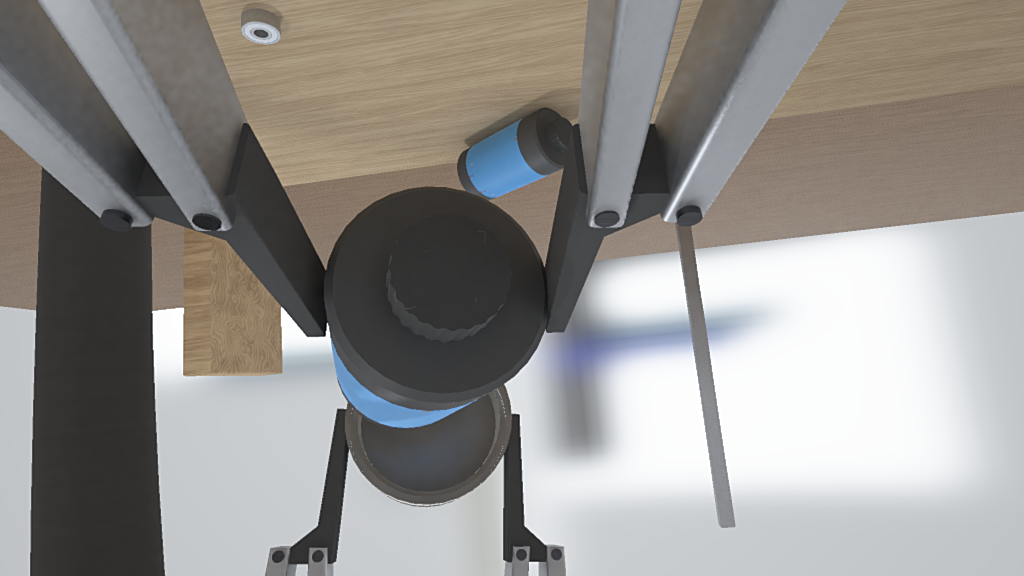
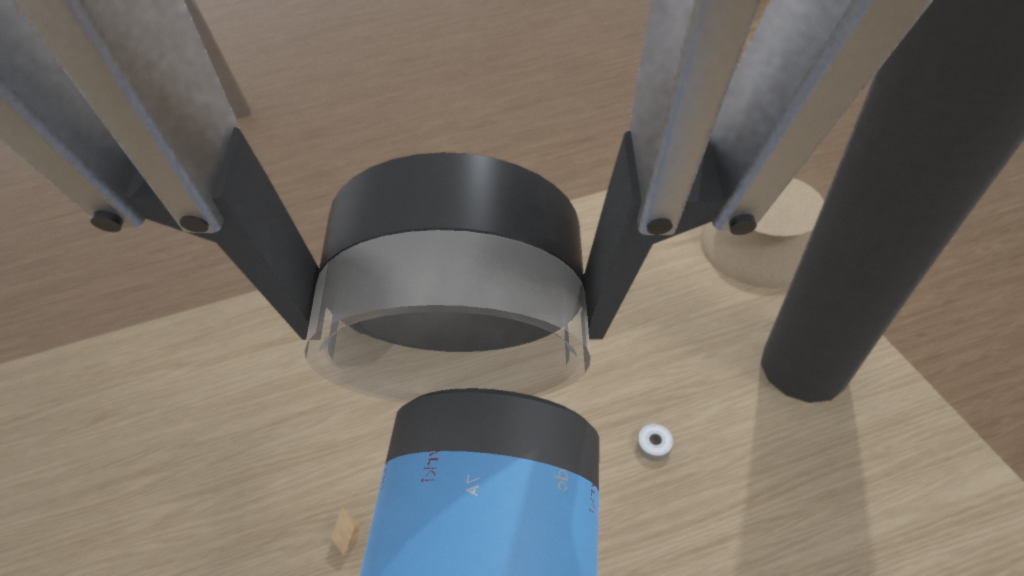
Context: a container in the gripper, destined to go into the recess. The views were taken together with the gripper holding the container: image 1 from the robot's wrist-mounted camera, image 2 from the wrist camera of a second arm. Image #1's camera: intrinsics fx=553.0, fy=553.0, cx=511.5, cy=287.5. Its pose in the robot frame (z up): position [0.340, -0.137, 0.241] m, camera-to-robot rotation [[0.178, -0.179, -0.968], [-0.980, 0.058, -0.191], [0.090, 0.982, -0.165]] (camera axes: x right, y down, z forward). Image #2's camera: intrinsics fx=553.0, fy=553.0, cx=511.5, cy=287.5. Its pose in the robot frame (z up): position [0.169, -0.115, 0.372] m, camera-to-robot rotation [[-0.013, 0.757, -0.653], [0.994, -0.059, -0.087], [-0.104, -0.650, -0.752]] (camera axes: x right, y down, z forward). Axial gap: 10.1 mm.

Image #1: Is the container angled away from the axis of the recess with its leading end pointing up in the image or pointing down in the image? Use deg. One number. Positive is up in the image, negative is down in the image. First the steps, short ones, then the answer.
Leading end at (405, 361)
50 mm back along its center line: (418, 336)
If it were straight, that would be at (402, 323)
The difference has a component of 11.9 px down in the image
At about 2.75 px/mm, that's 11.9 / 2.75 = 4.3 mm
Its tail end leans asin(4.3 / 50) = 5° that way, so its leading end points up in the image
Answer: 5
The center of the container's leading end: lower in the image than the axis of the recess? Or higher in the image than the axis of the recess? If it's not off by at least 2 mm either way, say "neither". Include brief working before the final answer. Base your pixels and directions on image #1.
Leading end at (405, 361), recess at (430, 416)
Gap along the axis ≈ 10.1 mm
Pushed straight in, it lands at (405, 367)
Its miss has a component of 47.3 px up in the image
Scale that way ≈ 2.27 px/mm
Offset = 47.3 / 2.27 = 20.8 mm
Answer: Higher
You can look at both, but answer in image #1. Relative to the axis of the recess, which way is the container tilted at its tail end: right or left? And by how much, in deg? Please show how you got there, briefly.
Leading end at (405, 361)
50 mm back along its center line: (418, 336)
If it were straight, that would be at (402, 323)
The difference has a component of 16.8 px right
At about 2.93 px/mm, that's 16.8 / 2.93 = 5.7 mm
Its tail end leans asin(5.7 / 50) = 7° that way, so its leading end points left
Answer: Right, 7 degrees
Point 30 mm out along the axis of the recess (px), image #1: (432, 402)
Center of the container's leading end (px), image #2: (497, 426)
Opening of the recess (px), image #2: (450, 367)
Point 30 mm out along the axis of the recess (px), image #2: (445, 489)
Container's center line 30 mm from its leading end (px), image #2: (483, 541)
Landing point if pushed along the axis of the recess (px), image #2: (497, 391)
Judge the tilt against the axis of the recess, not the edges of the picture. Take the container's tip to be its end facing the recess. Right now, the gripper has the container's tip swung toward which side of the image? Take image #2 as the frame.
Right
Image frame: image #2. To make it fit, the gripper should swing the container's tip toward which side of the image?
Left
